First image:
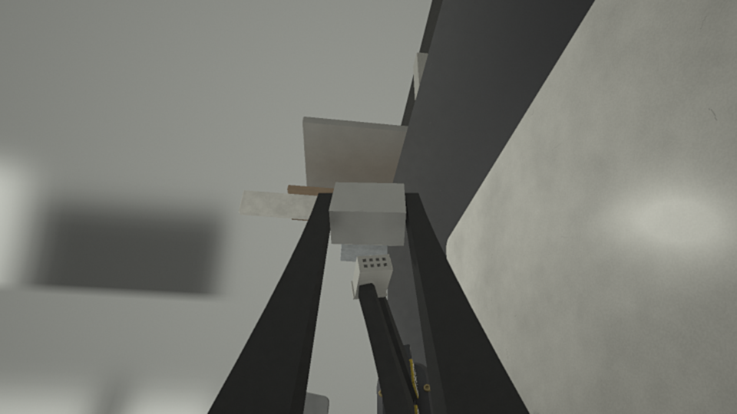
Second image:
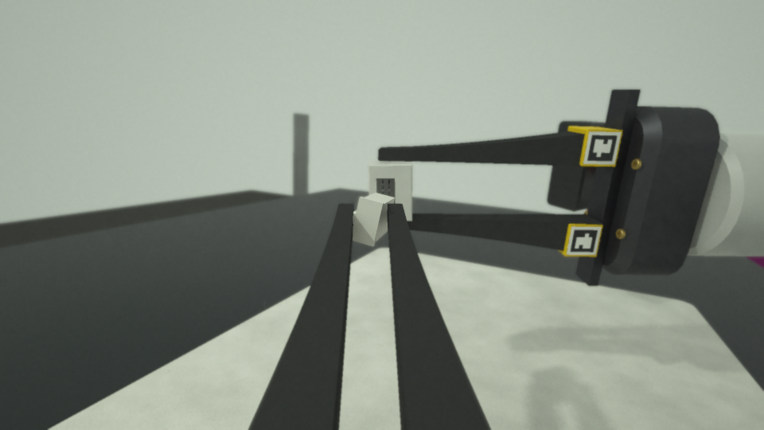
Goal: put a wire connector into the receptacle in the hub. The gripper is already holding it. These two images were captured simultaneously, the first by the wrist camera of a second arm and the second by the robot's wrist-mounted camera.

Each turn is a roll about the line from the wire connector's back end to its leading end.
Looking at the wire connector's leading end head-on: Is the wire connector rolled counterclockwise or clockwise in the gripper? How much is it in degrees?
12.6° counterclockwise

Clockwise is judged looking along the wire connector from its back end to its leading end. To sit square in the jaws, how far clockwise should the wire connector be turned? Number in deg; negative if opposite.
-12.6

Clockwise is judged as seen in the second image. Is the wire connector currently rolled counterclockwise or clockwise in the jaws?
Clockwise

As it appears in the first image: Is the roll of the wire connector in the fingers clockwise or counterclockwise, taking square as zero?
Counterclockwise
